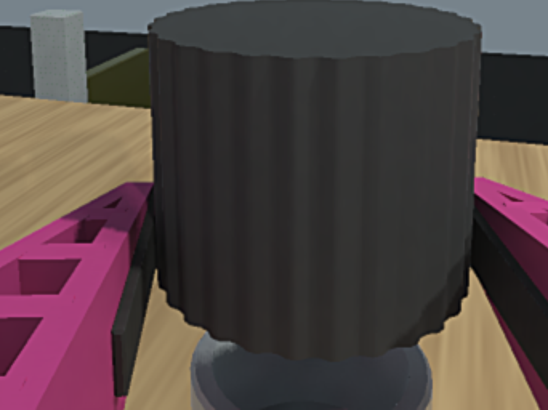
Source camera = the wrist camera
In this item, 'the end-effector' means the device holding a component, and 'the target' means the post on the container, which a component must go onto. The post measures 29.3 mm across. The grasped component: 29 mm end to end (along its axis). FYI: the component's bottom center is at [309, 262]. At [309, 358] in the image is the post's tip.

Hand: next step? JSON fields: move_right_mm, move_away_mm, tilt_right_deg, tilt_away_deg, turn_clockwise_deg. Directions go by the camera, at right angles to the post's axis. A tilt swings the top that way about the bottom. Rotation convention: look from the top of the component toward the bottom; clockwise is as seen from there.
{"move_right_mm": 0.1, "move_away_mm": -0.4, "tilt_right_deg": 0, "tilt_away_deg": 0, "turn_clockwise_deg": 0}
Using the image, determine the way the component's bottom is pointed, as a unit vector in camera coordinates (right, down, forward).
[0.01, 0.98, 0.18]
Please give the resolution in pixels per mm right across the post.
8.2
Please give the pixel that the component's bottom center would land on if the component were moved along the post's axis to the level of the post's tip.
[309, 356]
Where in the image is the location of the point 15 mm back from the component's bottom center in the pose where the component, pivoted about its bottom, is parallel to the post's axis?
[310, 142]
